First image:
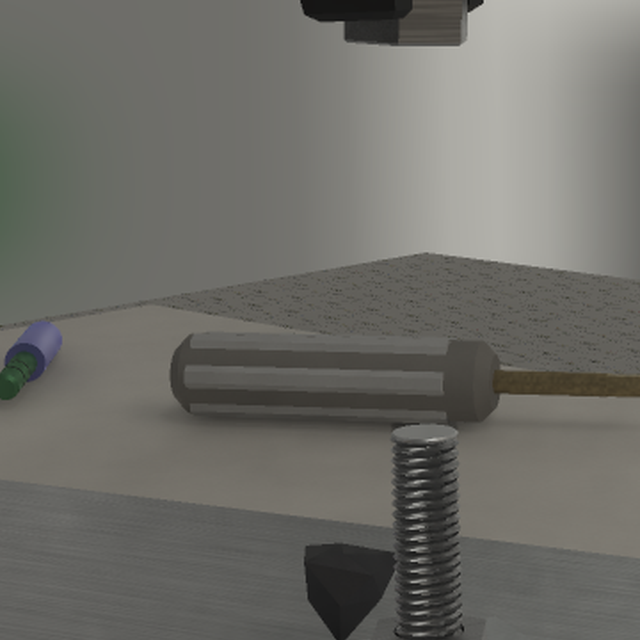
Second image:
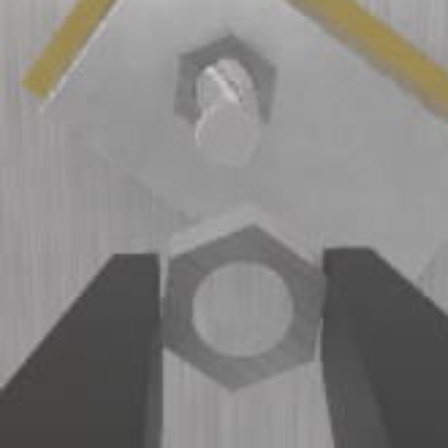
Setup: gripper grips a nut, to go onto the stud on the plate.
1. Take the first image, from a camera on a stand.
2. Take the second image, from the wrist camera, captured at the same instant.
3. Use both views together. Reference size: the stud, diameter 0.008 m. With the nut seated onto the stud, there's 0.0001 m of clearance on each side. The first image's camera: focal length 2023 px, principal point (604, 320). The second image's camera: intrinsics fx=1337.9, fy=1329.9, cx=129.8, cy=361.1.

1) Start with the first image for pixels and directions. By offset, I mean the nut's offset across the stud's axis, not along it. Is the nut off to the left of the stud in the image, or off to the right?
It's off to the left.

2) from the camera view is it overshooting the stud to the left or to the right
to the left

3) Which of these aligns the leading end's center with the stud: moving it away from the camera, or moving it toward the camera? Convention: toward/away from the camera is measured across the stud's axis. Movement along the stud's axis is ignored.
Toward

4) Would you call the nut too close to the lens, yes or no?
No

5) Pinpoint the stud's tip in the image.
(424, 431)

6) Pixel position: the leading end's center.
(406, 42)

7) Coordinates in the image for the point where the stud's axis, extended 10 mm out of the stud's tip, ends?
(422, 346)

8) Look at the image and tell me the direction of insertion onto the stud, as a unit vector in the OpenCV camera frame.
[0.01, 0.98, 0.18]

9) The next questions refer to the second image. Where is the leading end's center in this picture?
(240, 283)

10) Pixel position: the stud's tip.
(229, 136)

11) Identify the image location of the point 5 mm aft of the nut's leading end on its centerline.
(241, 302)

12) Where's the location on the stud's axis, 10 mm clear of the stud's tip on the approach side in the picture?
(231, 160)

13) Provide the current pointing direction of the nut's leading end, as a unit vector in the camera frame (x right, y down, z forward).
[0.05, -0.38, 0.92]

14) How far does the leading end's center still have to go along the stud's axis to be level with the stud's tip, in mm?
44.2 mm

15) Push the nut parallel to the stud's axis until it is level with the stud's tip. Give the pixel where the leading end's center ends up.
(228, 145)

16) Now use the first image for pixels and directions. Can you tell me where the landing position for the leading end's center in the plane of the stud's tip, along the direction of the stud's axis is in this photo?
(416, 430)
